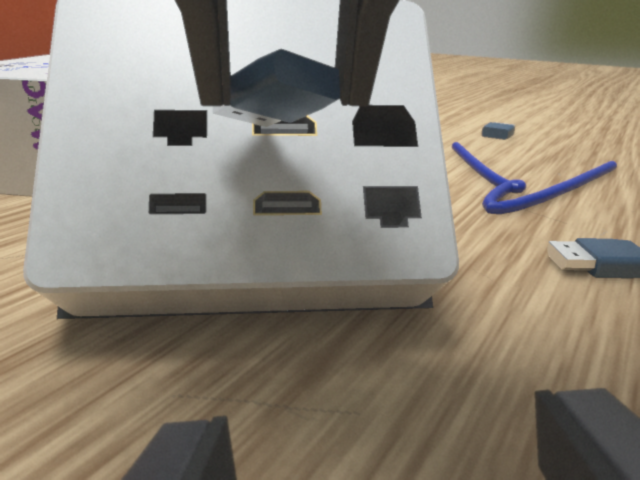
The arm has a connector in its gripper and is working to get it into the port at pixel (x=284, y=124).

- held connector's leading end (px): (240, 111)
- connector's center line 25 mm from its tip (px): (306, 77)
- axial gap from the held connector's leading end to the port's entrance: 5.7 mm
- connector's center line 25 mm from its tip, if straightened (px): (236, 37)
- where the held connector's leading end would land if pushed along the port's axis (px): (240, 124)

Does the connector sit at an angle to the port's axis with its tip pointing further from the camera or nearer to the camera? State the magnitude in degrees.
further, 13°

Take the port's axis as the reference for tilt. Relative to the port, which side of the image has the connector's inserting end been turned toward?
Left

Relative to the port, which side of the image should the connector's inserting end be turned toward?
Right
